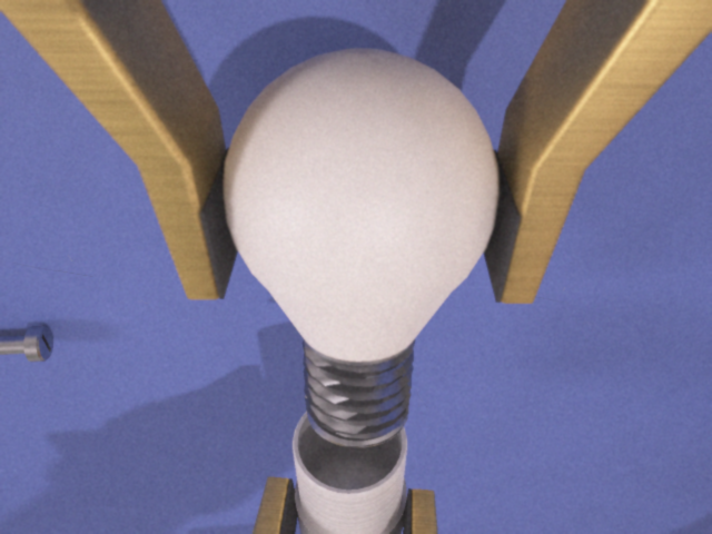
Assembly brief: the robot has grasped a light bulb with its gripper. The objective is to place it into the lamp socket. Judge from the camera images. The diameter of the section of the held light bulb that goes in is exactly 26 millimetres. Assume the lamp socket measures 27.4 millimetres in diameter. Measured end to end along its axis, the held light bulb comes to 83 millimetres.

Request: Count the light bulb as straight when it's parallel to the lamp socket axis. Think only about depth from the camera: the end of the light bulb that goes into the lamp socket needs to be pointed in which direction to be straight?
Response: Away from the camera
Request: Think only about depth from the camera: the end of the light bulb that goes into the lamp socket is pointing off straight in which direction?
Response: Toward the camera
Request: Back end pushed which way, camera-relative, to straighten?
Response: Toward the camera.
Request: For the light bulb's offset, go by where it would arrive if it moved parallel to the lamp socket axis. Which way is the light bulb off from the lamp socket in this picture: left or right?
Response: right
